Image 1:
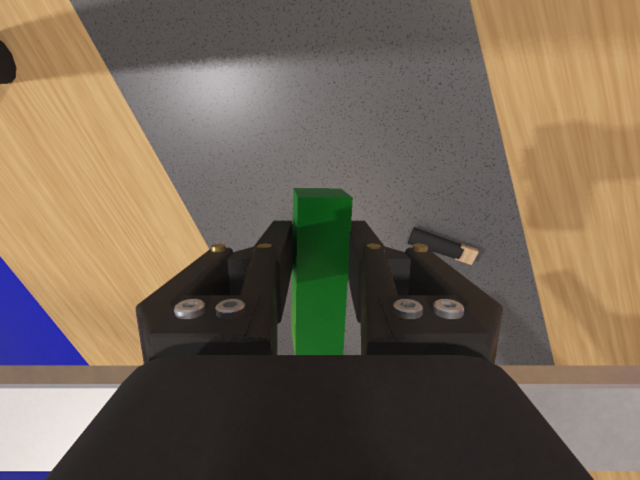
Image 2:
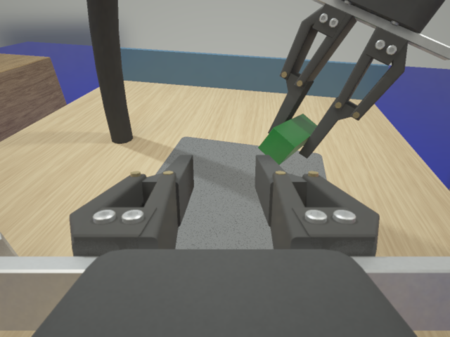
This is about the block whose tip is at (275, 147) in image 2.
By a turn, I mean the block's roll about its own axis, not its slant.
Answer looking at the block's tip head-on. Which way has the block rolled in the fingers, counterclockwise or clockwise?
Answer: Clockwise
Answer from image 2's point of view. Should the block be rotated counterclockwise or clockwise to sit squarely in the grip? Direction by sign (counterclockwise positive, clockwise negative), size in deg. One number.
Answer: +9
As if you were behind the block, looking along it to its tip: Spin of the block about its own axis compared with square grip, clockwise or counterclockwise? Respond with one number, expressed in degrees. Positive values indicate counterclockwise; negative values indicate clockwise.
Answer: +9
